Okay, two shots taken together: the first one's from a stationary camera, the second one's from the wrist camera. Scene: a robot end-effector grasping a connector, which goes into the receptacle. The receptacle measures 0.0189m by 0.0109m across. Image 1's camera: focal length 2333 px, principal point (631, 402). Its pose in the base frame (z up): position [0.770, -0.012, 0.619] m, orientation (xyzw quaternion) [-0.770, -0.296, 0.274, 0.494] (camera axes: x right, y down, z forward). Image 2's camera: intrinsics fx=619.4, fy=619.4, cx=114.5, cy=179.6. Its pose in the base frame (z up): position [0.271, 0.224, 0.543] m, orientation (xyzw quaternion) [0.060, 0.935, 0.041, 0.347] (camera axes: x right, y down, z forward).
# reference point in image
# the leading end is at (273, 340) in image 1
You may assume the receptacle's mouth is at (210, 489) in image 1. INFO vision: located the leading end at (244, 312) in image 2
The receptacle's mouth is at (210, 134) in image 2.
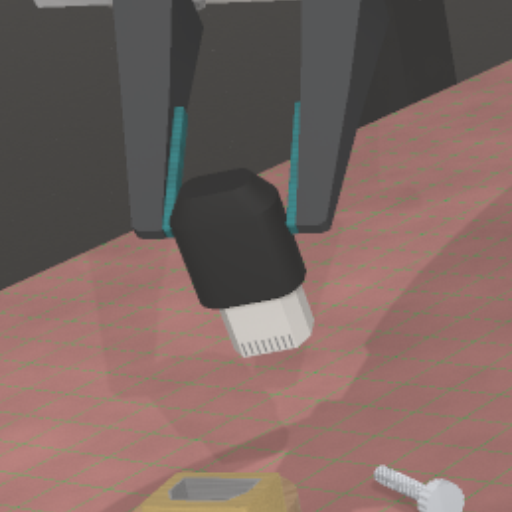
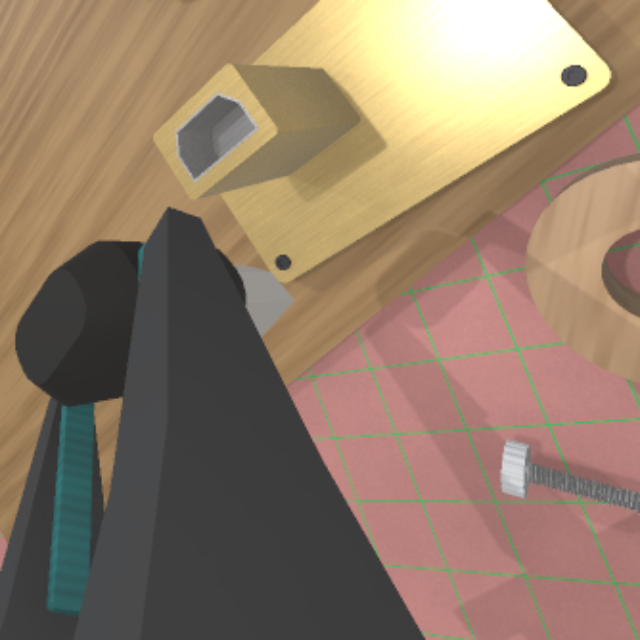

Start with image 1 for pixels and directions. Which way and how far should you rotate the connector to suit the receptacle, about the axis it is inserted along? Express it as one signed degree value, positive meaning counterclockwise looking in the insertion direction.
-15°

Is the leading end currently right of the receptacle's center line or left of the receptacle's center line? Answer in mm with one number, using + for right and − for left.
20.5

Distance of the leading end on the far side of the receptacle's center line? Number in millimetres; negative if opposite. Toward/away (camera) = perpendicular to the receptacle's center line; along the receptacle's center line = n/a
29.2

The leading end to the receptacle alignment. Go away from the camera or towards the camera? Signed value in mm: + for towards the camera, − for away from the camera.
29.2

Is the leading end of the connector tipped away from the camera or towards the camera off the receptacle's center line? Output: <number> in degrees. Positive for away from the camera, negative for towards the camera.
12

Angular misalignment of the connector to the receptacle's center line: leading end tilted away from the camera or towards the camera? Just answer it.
Away

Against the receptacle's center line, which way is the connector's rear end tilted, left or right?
Left

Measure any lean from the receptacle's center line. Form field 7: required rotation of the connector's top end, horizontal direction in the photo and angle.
Right, 8°
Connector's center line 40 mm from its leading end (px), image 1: (218, 193)
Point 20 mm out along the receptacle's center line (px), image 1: (192, 405)
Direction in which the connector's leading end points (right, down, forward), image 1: [0.22, 0.80, 0.56]
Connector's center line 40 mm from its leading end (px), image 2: (64, 325)
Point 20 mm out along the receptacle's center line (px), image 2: (155, 140)
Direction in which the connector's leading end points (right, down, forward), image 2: [0.74, 0.10, 0.67]
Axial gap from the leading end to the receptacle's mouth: 21.4 mm
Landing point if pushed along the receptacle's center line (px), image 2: (295, 283)
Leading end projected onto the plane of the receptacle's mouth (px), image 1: (290, 425)
